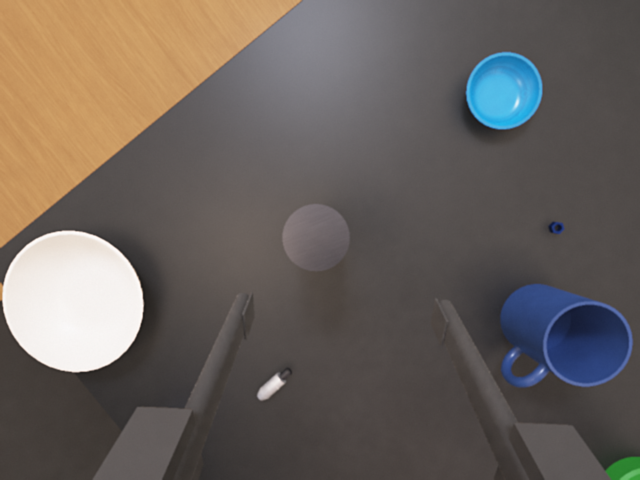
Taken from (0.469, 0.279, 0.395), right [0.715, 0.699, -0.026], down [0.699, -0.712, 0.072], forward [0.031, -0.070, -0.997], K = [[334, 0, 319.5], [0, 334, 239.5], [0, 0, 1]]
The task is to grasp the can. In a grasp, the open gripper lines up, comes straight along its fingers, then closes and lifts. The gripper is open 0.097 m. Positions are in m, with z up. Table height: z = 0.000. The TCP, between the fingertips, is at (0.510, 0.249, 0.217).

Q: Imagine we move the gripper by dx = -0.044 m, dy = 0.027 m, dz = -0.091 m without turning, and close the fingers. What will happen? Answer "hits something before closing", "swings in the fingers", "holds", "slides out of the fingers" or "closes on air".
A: holds
